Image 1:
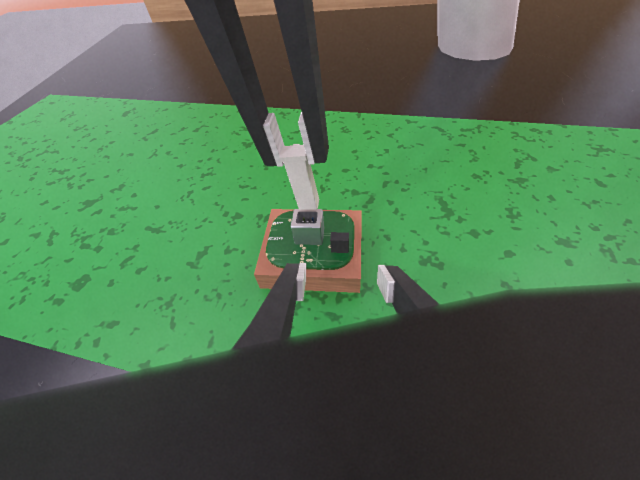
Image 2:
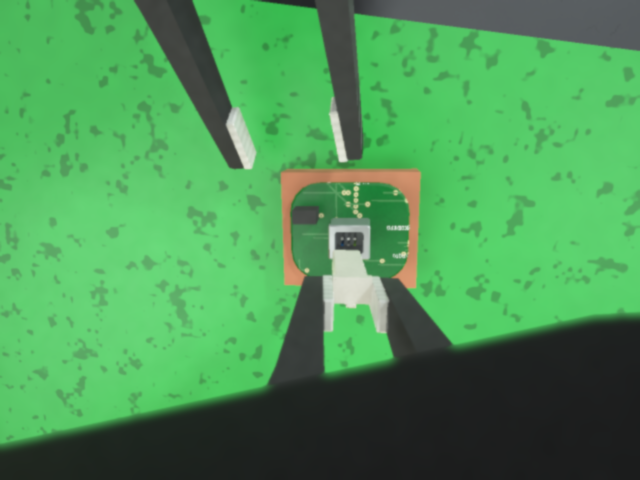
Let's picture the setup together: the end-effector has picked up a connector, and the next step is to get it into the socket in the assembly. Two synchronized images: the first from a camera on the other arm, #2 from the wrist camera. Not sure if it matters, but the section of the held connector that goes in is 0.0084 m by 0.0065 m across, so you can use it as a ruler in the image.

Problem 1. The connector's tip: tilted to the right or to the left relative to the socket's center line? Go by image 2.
Left
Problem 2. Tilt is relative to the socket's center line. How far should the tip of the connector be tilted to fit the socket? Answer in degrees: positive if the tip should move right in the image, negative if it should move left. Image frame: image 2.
+6°
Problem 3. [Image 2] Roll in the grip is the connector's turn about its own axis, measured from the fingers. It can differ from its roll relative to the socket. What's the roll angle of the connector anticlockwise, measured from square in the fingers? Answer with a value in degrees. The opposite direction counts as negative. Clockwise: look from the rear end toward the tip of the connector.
0
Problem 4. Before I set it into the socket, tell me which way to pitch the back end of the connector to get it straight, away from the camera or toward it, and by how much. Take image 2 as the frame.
Away from the camera by 2°
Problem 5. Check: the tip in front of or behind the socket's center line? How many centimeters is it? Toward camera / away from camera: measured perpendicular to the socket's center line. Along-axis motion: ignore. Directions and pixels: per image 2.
0.47 cm behind
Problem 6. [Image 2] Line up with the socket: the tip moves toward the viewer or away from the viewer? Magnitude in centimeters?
0.47 cm toward
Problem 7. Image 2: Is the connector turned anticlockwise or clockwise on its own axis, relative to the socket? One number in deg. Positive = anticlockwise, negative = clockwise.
-2
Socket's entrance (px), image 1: (306, 217)
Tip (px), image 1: (309, 204)
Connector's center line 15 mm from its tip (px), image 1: (301, 178)
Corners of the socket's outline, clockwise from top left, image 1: (297, 211), (318, 211), (316, 223), (295, 223)
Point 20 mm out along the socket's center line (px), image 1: (301, 182)
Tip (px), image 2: (345, 260)
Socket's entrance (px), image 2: (349, 243)
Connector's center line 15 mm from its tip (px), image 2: (348, 274)
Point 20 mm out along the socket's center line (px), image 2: (346, 261)
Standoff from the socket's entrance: 0.33 cm
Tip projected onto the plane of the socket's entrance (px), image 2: (346, 257)
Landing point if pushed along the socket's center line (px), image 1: (310, 209)
